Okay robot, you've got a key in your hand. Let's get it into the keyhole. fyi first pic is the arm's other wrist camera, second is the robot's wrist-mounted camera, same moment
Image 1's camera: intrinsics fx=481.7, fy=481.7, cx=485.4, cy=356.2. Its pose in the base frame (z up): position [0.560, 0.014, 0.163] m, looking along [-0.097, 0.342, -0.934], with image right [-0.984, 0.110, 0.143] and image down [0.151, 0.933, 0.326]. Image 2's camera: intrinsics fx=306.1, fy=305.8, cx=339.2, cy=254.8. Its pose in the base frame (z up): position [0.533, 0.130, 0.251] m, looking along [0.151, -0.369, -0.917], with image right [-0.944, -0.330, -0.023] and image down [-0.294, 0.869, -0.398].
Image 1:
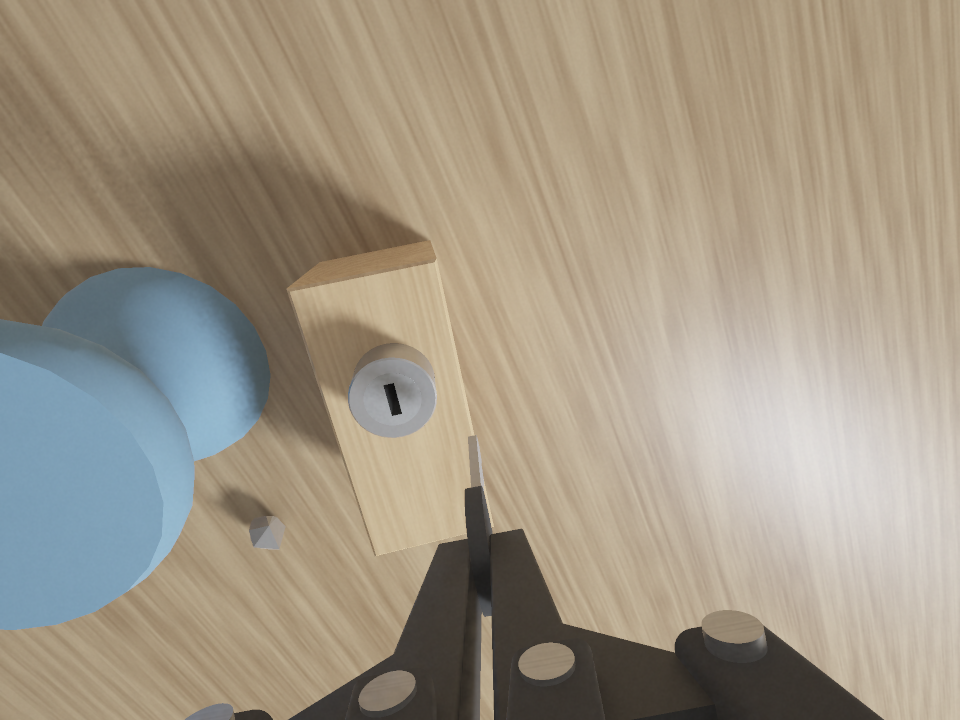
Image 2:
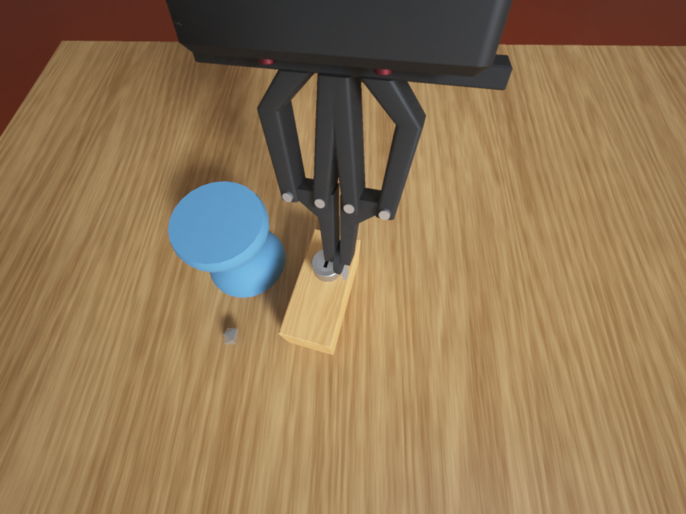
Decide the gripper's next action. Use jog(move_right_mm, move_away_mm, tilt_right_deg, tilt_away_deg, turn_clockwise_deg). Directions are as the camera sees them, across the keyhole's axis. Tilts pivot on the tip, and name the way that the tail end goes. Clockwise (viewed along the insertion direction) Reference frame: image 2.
jog(-11.9, 15.3, 5, 0, 0)
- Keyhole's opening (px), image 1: (392, 399)
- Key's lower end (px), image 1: (474, 443)
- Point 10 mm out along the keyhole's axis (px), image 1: (391, 418)
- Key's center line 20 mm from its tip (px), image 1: (479, 500)
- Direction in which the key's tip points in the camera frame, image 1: [-0.07, -0.37, 0.93]
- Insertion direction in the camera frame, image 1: [-0.14, -0.33, 0.93]
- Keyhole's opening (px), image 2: (326, 262)
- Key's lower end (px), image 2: (346, 276)
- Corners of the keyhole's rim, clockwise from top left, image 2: (326, 256), (330, 257), (326, 267), (323, 267)
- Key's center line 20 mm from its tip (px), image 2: (343, 264)
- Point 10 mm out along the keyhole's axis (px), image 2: (325, 256)
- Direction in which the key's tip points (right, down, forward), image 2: [0.11, 0.39, 0.91]
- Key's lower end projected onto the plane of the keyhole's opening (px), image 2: (346, 281)
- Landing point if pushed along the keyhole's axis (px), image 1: (469, 421)
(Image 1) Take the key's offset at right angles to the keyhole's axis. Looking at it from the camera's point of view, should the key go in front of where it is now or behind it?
front
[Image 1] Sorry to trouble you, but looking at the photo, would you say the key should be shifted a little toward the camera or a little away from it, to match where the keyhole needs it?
toward
